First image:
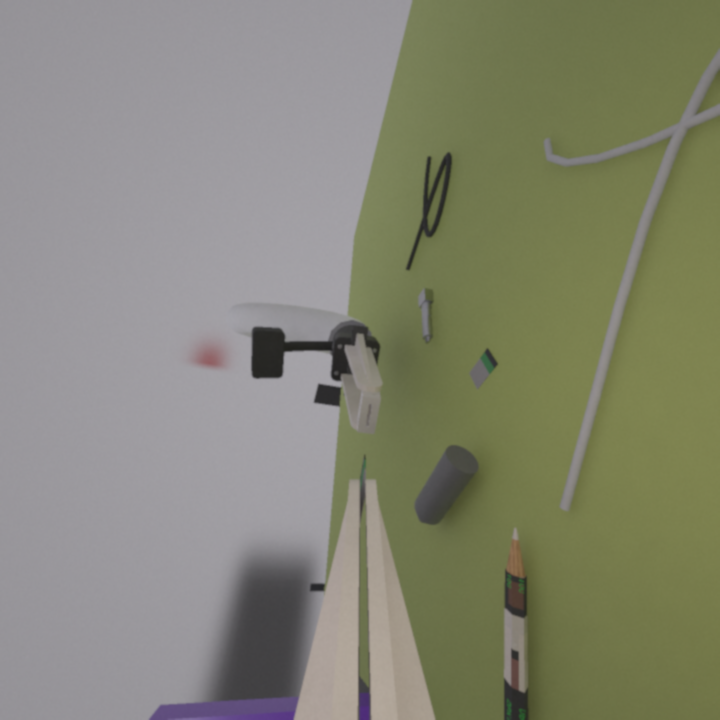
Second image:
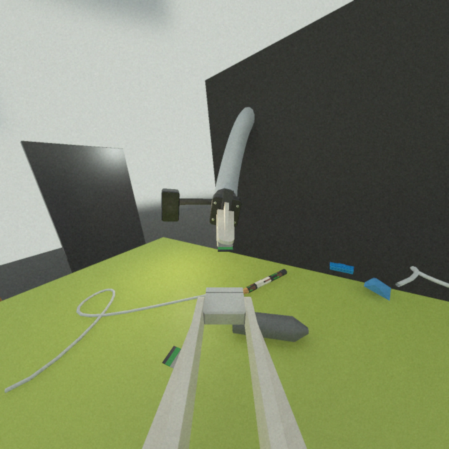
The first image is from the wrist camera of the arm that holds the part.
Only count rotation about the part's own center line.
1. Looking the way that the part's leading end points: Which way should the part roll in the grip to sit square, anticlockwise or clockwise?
anticlockwise

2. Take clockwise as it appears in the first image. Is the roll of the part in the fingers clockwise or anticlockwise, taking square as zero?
clockwise
